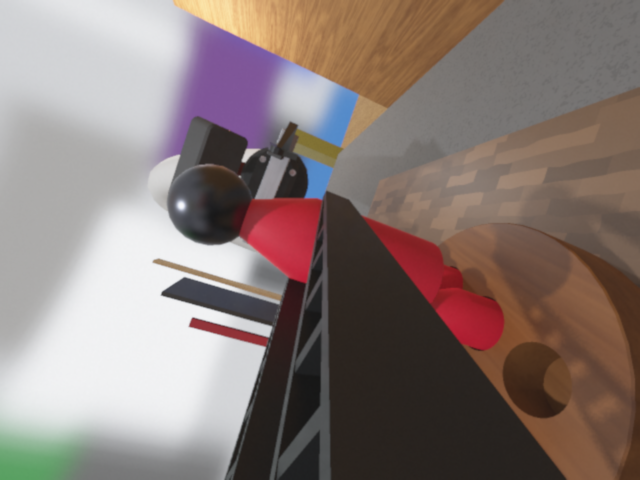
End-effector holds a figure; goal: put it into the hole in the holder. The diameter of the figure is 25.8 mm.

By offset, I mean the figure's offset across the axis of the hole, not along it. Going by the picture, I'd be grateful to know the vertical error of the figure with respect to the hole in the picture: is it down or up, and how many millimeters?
Up, 21.5 mm
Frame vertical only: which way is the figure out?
Toward the top
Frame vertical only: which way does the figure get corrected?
Toward the bottom
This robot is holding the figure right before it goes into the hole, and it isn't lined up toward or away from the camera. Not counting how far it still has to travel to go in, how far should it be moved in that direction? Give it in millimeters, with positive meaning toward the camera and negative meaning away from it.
-6.5 mm
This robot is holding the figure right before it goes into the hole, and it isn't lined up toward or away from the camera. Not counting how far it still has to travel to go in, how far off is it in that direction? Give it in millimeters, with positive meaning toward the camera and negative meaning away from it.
+6.5 mm
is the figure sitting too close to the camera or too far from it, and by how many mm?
too close to the camera, 6.5 mm
